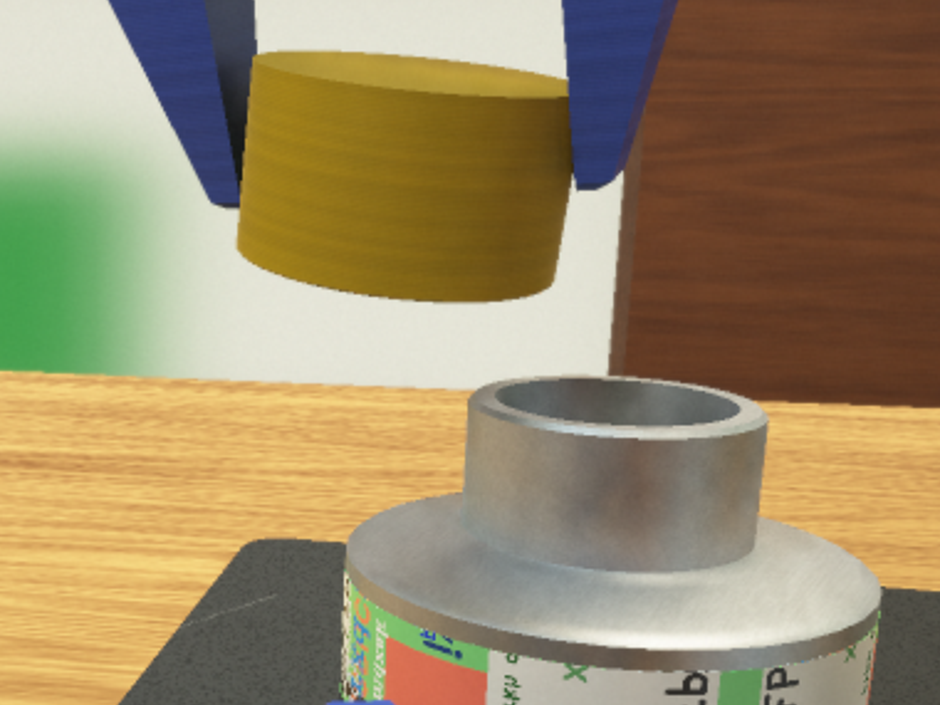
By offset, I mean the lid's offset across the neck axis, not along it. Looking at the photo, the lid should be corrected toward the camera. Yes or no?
Yes

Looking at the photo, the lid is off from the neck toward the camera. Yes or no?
No

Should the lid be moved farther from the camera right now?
No

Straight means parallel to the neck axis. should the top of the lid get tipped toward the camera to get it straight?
no

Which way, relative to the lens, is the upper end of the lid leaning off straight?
Toward the lens

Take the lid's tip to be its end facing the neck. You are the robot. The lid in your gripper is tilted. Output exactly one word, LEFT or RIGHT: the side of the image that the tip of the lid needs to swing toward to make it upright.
RIGHT

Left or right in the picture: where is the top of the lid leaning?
Right

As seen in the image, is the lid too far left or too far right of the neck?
Too far left
